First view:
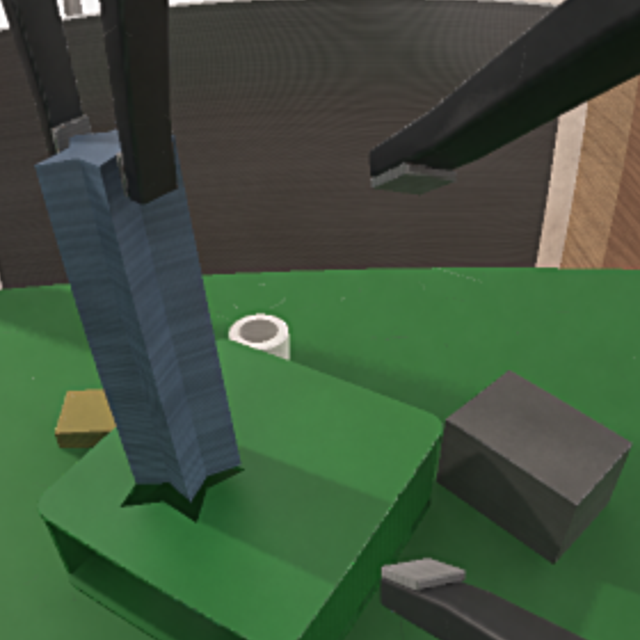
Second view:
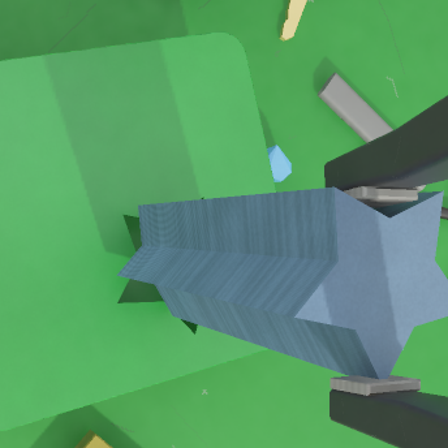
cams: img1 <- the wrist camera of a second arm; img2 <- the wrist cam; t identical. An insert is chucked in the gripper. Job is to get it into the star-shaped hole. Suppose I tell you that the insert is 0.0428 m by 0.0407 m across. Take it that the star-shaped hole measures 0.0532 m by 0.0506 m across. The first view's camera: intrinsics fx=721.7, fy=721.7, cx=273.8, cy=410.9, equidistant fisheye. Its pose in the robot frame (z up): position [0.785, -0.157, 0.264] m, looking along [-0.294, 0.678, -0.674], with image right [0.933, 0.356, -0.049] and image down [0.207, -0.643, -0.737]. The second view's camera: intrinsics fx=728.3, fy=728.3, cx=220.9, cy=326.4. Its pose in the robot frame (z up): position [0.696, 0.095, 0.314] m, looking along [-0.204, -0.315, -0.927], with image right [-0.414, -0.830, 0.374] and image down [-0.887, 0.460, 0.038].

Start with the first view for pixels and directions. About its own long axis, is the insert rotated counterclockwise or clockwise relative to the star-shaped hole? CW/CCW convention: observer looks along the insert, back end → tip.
clockwise
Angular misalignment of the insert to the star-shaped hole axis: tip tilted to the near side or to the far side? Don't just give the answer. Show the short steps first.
If it were straight, the insert would be seen about 45° from end-on
It's seen about 48° from end-on
Its back end leans 48 - 45 = 3° to the far side, so its tip points to the near side
Answer: near side
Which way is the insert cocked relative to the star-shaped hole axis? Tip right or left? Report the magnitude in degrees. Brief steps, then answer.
Tip at [187, 462]
50 mm back along its center line: [159, 361]
If it were straight, that would be at [169, 365]
The difference has a component of 8.5 px left
At about 2.79 px/mm, that's 8.5 / 2.79 = 3.0 mm
Its back end leans asin(3.0 / 50) = 3° that way, so its tip points right
Answer: right, 3 degrees
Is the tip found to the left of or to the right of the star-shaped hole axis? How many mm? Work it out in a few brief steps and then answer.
Tip at [187, 462], star-shaped hole at [177, 473]
Gap along the axis ≈ 5.8 mm
Pushed straight in, it lands at [189, 472]
Its miss has a component of 11.9 px right
Scale that way ≈ 2.45 px/mm
Offset = 11.9 / 2.45 = 4.9 mm
Answer: right, 4.9 mm
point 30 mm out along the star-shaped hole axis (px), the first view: [166, 420]
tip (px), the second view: [172, 255]
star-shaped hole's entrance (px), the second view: [178, 263]
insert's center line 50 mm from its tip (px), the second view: [226, 261]
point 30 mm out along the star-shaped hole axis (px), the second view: [206, 260]
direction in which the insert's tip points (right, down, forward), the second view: [-0.39, -0.13, 0.91]
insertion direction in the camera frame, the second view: [-0.37, -0.04, 0.93]
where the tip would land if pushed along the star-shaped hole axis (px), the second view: [167, 256]
